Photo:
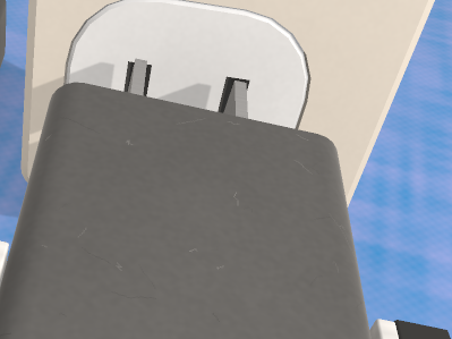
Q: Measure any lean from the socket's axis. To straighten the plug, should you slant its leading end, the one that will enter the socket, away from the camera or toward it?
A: away

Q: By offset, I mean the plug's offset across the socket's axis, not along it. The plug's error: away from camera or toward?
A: Toward the camera.

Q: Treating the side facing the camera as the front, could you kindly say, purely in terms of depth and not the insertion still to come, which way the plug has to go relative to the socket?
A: Toward the back

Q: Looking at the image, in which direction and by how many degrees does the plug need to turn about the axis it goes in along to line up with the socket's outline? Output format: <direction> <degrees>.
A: counterclockwise 4

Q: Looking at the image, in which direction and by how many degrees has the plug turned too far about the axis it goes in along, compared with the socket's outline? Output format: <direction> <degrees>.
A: clockwise 4

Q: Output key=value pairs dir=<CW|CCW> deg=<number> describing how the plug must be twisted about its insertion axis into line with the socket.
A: dir=CCW deg=4
